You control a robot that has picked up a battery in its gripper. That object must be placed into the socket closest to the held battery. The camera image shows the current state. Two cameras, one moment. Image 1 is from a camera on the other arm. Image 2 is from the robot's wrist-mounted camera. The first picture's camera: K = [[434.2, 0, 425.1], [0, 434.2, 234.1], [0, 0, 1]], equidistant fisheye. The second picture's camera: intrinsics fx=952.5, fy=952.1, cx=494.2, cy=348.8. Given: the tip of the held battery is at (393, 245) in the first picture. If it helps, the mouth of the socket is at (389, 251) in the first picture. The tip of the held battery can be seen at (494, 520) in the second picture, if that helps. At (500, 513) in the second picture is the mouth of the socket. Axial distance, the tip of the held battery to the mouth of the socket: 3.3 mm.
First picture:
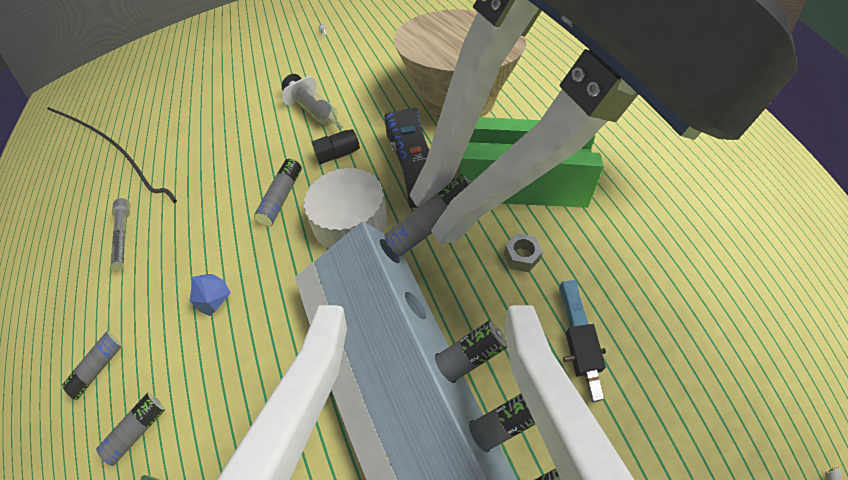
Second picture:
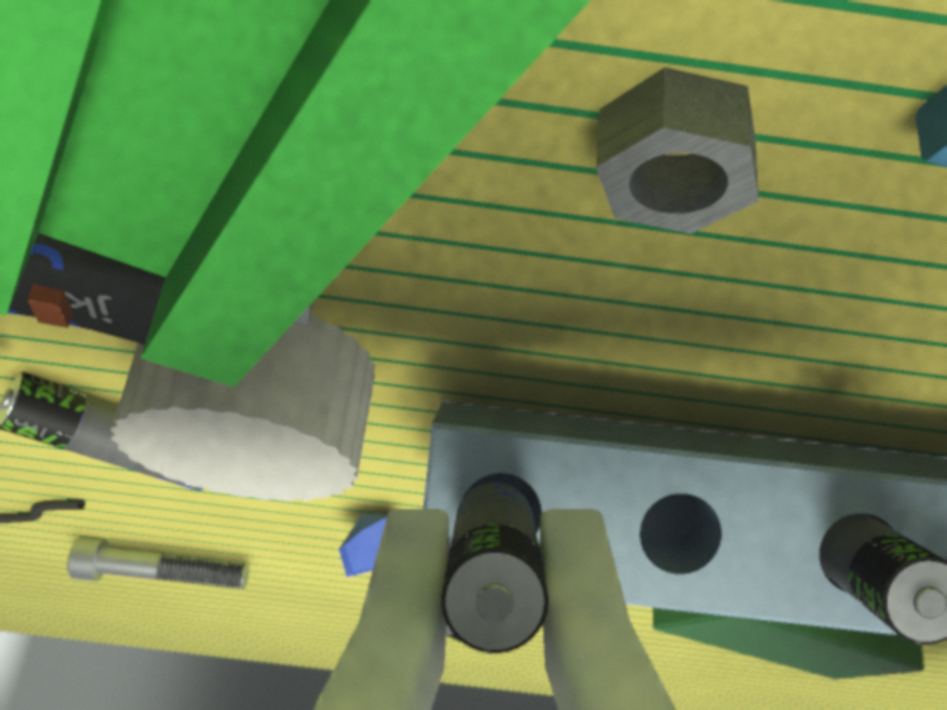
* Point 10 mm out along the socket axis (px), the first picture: (404, 239)
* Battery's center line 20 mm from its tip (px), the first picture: (423, 221)
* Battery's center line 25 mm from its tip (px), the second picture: (494, 554)
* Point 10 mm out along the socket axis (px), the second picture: (501, 526)
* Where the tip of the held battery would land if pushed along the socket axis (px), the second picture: (494, 516)
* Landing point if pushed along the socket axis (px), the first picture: (388, 248)
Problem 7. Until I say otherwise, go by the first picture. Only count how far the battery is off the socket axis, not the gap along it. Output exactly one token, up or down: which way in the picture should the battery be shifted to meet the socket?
down
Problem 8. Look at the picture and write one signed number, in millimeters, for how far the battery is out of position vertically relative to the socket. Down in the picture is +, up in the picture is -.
-1.3 mm
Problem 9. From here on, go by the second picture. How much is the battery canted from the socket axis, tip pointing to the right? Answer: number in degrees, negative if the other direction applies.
0
